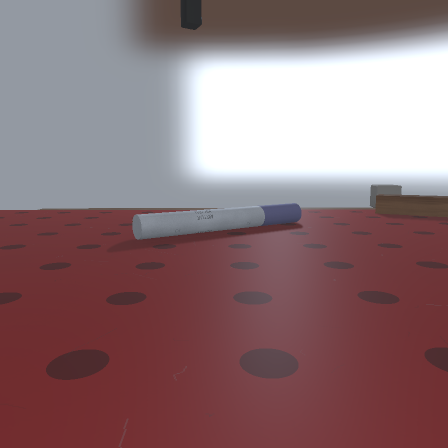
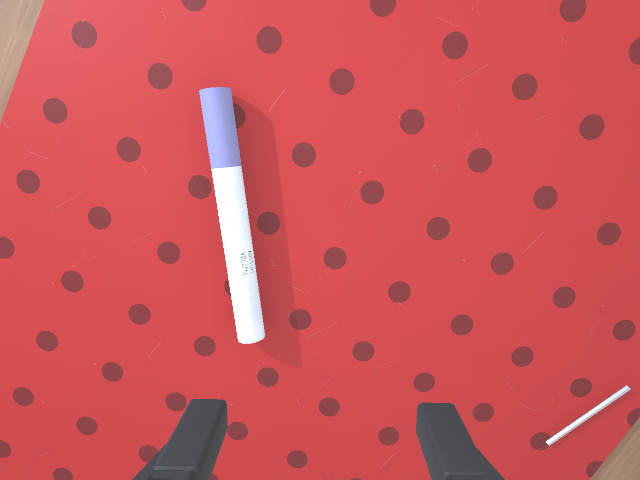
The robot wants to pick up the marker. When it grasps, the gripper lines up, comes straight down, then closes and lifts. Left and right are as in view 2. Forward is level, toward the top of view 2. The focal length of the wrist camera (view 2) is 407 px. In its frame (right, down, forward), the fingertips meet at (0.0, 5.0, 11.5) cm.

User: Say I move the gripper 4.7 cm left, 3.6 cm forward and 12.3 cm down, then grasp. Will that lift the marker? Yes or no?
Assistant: Yes

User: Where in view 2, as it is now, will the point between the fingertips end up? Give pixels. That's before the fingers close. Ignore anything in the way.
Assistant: (239, 220)
